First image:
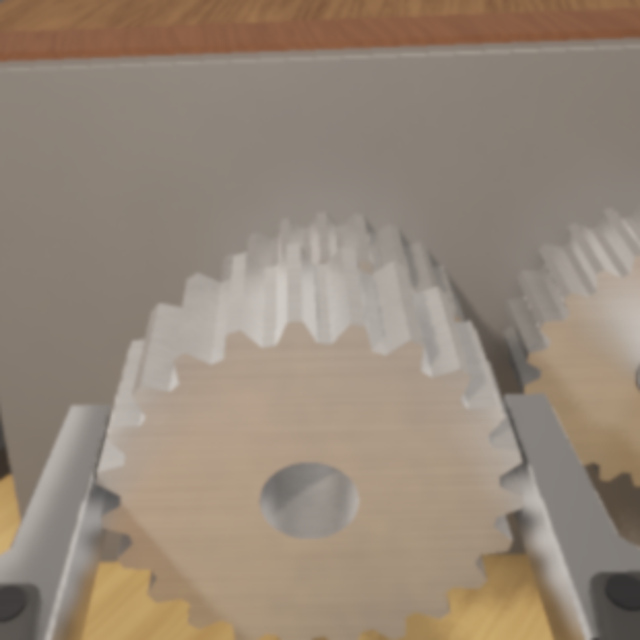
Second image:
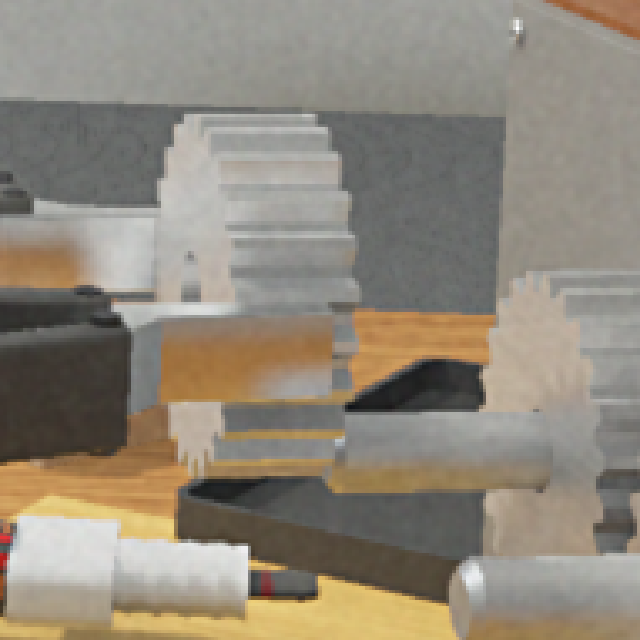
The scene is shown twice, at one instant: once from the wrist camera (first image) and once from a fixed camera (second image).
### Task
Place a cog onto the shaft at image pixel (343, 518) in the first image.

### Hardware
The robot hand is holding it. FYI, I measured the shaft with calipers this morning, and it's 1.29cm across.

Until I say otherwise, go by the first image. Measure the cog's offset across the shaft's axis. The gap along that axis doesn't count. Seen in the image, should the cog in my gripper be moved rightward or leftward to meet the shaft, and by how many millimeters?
Rightward, 5.2 mm

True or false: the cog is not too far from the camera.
True

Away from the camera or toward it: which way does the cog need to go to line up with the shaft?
away
